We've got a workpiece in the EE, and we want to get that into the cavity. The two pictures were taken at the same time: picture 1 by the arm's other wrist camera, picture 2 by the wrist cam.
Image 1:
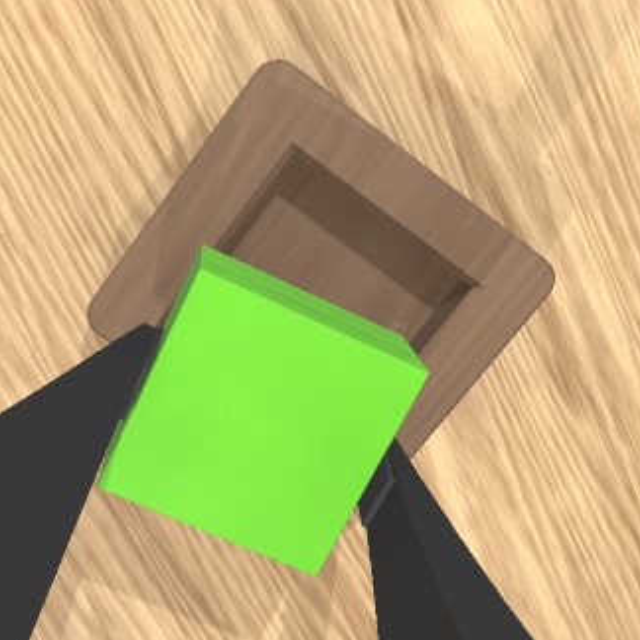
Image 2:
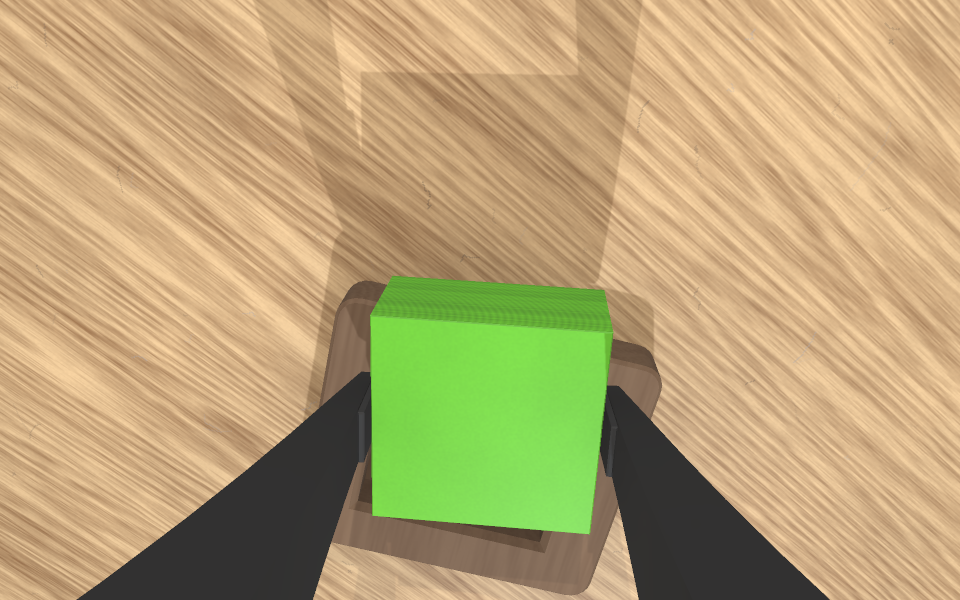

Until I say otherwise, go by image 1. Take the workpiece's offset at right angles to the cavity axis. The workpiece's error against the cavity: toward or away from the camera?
Away
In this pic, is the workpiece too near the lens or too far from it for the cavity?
Too far
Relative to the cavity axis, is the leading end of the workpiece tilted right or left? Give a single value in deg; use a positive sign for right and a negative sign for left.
-1
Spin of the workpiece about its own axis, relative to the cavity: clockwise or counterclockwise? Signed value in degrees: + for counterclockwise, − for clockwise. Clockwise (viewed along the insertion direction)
11
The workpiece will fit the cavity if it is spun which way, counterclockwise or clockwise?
clockwise
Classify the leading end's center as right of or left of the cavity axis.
left
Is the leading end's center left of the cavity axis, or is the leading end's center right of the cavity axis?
left
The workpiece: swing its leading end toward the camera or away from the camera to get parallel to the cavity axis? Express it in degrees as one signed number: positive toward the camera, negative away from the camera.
-1
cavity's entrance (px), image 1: [315, 313]
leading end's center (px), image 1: [255, 386]
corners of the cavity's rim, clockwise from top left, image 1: [293, 153], [474, 289], [335, 460], [157, 337]
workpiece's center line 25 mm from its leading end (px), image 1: [261, 429]
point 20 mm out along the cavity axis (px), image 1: [324, 337]
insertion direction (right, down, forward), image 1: [-0.02, -0.23, 0.97]
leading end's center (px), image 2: [492, 377]
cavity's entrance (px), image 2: [469, 447]
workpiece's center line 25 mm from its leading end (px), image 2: [485, 428]
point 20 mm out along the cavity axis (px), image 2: [464, 493]
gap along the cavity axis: 1 mm
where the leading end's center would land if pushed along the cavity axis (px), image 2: [492, 375]
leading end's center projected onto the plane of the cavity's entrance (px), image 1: [255, 384]
